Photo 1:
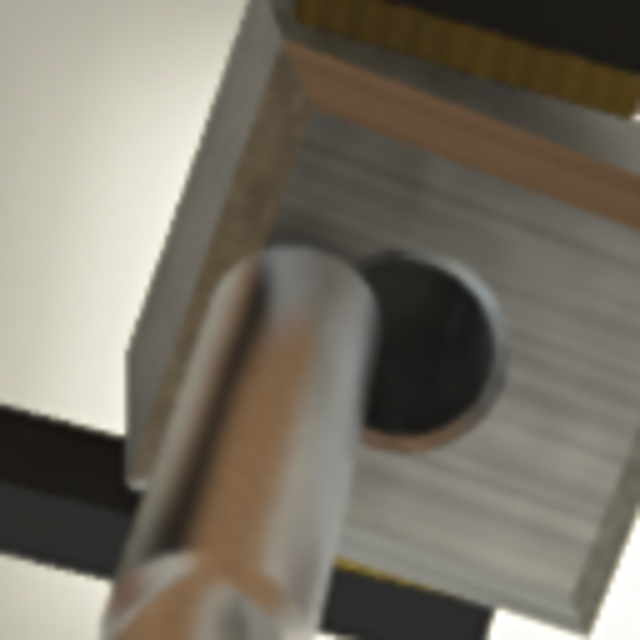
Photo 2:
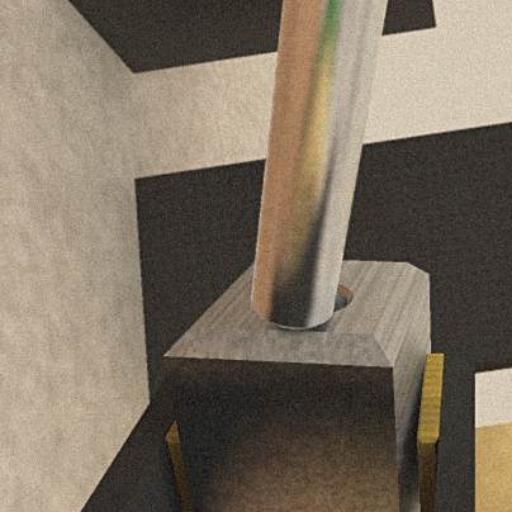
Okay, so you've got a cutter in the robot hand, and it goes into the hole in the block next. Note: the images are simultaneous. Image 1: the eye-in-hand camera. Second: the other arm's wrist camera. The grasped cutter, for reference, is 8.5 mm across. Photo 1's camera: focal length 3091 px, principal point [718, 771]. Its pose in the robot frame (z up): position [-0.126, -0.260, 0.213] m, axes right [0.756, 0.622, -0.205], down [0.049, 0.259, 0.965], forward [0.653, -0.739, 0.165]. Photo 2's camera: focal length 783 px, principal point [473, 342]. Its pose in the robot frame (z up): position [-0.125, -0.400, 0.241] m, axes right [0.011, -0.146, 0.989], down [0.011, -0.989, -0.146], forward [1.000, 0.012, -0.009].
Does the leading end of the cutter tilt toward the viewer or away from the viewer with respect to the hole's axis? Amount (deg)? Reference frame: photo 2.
away, 9°

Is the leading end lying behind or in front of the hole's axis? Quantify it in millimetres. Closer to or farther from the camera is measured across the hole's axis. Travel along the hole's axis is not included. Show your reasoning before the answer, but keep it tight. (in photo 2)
Photo 2: leading end at [291, 311], hole at [306, 298]
Photo 1: leading end at [298, 320], hole at [406, 352]
Let g be the gap along the axis, d the offset away from photo 2's camera, and s the offset to the right in photo 2
s ≈ -1.7 mm
In photo 2 it looks -1.2 mm out along the axis: 0.92 g + 0.39 d = -1.2
In photo 1 it looks -4.5 mm across the axis (right is positive): 0.93 d - 0.38 s = -4.5
Solving: g = 1.0 mm, d = -5.5 mm
Answer: in front, 5.5 mm

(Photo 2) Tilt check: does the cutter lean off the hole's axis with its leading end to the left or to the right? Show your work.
Leading end at [291, 311]
20 mm back along its center line: [317, 130]
If it were straight, that would be at [270, 117]
The difference has a component of 44.5 px to the right
At about 10.94 px/mm, that's 44.5 / 10.94 = 4.1 mm
Its tail end leans asin(4.1 / 20) = 12° that way, so its leading end points to the left
Answer: left

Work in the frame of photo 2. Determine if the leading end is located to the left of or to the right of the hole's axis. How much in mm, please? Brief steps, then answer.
Leading end at [291, 311], hole at [306, 298]
Gap along the axis ≈ 1.0 mm
Pushed straight in, it lands at [292, 319]
Its miss has a component of 16.0 px to the left
Scale that way ≈ 9.34 px/mm
Offset = 16.0 / 9.34 = 1.7 mm
Answer: left, 1.7 mm
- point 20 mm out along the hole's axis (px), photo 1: [443, 449]
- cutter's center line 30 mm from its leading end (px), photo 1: [215, 608]
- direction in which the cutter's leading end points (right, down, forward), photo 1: [0.00, -0.52, 0.85]
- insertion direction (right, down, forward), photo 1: [-0.18, -0.34, 0.92]
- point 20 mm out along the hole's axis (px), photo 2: [288, 117]
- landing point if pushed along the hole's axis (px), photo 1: [297, 316]

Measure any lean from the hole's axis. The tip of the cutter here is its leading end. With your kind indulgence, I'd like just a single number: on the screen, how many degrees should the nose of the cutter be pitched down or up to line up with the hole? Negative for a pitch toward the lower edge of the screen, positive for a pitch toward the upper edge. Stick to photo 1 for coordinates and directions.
-11°

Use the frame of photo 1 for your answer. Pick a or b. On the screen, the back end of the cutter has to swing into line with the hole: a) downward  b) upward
b
